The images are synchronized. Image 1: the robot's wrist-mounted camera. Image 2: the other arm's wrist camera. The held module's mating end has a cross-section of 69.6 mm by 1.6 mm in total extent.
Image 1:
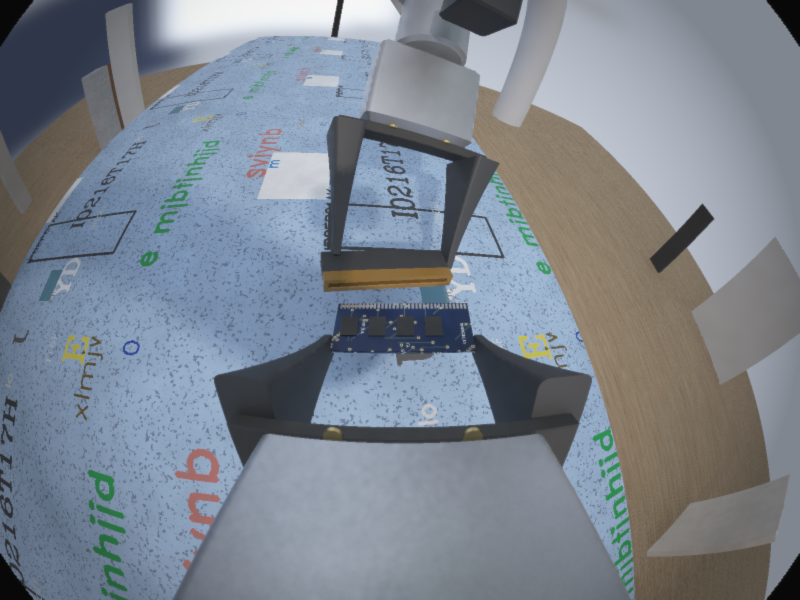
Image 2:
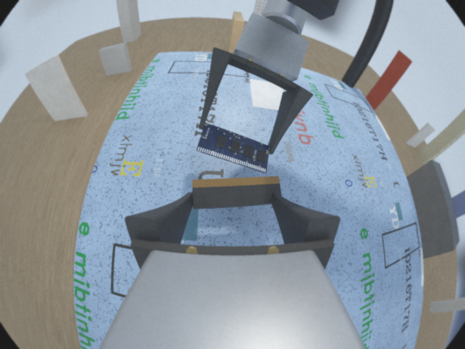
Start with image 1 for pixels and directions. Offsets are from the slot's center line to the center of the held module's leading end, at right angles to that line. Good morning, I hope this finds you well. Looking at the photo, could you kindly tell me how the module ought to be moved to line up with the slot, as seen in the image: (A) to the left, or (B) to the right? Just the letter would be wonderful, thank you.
A
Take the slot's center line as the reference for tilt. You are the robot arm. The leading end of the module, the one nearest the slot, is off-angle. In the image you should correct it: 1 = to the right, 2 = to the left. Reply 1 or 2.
2
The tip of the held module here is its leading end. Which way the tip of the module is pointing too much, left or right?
It points too much to the right.
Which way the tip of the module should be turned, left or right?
It should be turned to the left.
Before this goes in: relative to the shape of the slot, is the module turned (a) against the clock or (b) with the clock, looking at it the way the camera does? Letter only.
a
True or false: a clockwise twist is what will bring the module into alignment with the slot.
True
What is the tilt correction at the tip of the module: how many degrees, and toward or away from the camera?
7° toward the camera
